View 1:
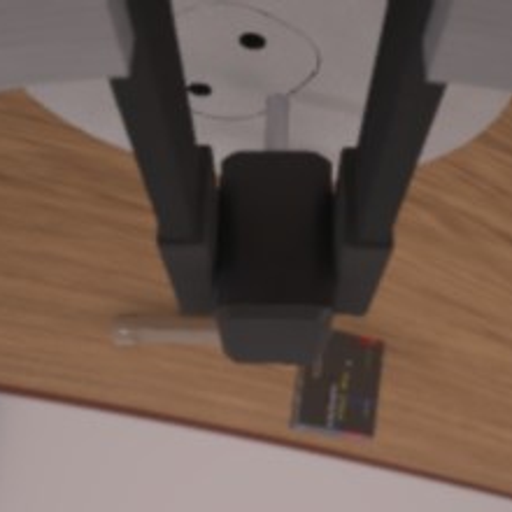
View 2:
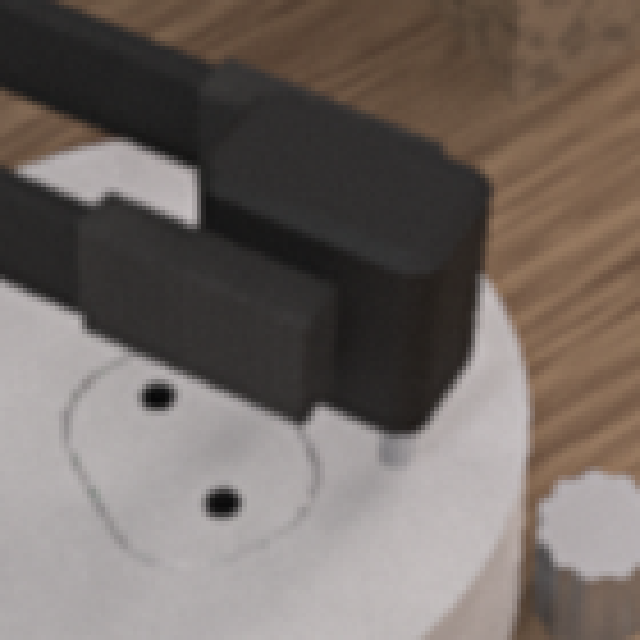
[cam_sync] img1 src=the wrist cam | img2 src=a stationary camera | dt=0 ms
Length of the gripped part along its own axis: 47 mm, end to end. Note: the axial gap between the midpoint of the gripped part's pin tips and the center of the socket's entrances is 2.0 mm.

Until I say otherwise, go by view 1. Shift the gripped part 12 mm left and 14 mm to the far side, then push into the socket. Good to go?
Not yet. That move goes the wrong way. Tilt the gripped part's tail end 7° left, pivoting on its tip. Roll it 33° clockwise, as seen from its tail end. Shift the gripped part 12 mm left and 14 mm to the near side. Then slide it straight in.
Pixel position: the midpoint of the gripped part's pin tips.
(276, 125)
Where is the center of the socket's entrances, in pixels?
(224, 66)
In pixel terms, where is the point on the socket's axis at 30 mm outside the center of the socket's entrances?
(195, 201)
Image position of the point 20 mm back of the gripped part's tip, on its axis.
(275, 210)
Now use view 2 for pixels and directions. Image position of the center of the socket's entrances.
(189, 449)
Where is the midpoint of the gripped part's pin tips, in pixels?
(331, 430)
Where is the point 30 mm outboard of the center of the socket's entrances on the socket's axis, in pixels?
(169, 310)
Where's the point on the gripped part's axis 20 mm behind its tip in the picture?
(336, 326)
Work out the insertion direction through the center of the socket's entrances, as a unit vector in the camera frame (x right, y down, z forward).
[-0.01, 0.59, 0.80]
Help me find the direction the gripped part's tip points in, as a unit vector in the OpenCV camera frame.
[-0.07, 0.67, 0.74]
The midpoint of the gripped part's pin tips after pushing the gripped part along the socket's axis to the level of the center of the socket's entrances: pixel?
(331, 438)
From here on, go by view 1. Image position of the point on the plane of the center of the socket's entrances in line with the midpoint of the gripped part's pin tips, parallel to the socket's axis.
(278, 118)
